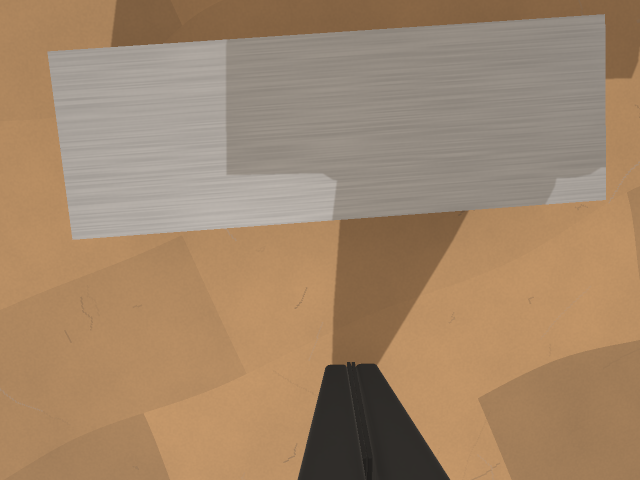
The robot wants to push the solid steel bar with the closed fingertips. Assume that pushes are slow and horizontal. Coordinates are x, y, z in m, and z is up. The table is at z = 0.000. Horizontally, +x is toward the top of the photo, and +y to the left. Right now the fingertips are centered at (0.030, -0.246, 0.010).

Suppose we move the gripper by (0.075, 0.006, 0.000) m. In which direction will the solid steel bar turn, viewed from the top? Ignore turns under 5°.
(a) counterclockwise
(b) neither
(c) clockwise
b

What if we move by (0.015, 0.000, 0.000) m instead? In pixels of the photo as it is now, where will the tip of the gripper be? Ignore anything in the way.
(351, 334)

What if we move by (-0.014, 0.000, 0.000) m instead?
(350, 433)

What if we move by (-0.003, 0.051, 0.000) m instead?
(169, 396)
